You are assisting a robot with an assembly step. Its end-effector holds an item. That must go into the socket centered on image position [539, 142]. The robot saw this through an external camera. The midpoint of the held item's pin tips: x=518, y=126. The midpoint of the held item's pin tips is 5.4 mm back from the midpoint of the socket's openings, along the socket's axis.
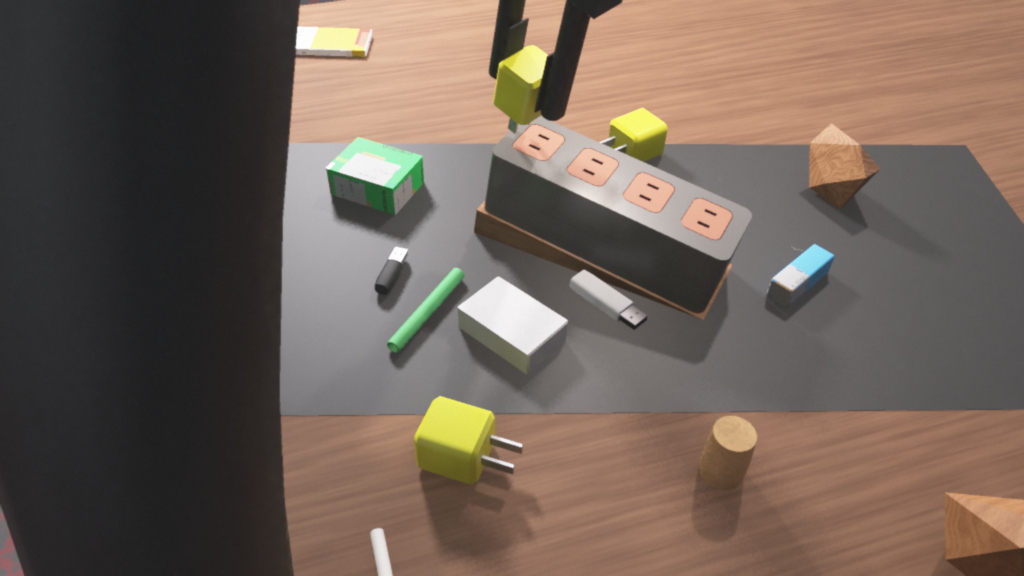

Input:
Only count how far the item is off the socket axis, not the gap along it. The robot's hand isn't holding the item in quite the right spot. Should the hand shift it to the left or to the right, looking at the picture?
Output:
It should shift it to the right.
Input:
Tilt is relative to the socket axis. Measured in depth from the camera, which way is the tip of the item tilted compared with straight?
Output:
Away from the camera
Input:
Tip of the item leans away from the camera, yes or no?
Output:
Yes
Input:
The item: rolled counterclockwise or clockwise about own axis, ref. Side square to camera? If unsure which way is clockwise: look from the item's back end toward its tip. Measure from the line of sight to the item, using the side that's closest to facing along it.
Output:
clockwise
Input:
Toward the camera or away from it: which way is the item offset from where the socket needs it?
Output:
Away
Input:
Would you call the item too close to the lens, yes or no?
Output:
No
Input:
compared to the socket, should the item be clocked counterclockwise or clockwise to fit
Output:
counterclockwise
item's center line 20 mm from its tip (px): x=523, y=102
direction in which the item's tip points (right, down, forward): [-0.14, 0.56, 0.82]
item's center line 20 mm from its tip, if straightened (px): x=523, y=99
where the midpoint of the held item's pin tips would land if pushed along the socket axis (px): x=517, y=133
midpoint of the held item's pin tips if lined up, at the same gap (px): x=540, y=135
